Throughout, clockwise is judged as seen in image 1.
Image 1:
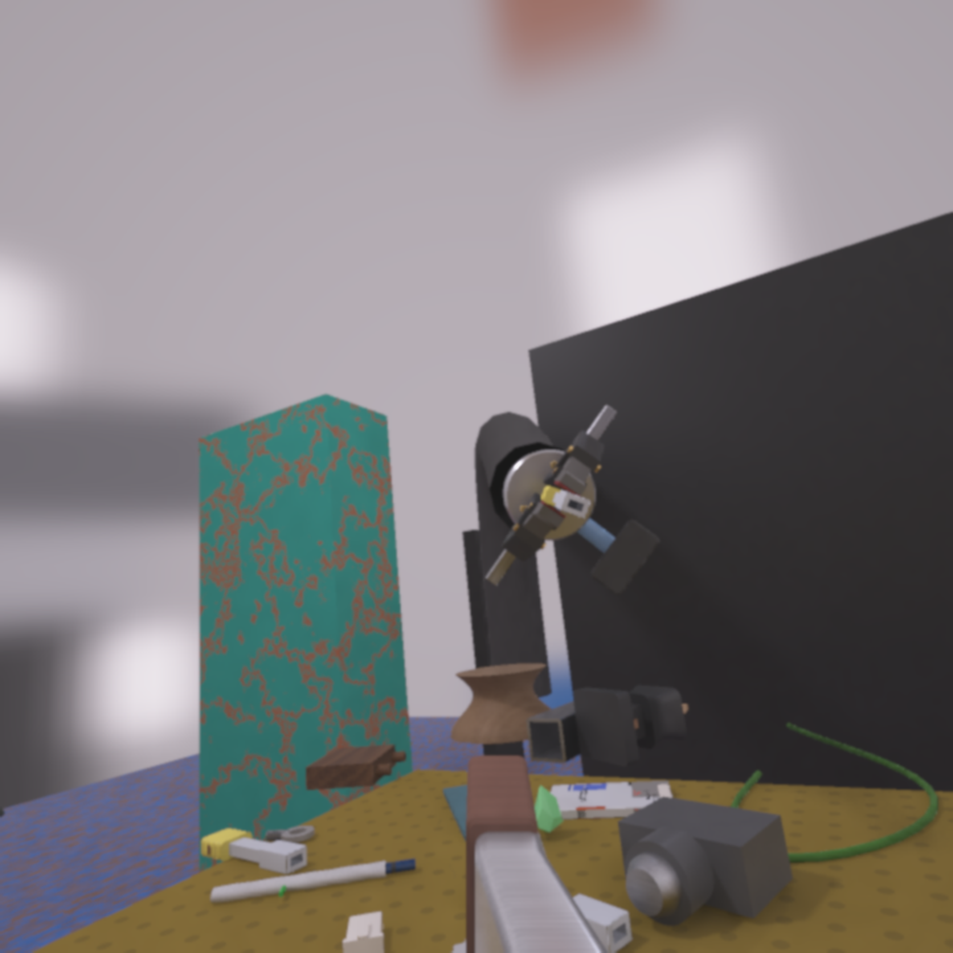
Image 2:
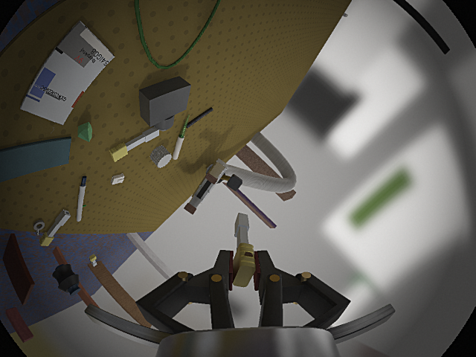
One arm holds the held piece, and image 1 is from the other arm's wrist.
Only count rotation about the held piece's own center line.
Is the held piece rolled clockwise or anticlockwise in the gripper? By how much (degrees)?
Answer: 14.6° anticlockwise
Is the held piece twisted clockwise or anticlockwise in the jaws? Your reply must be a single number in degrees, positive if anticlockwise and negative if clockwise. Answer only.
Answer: 14.6
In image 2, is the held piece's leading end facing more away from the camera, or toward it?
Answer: away
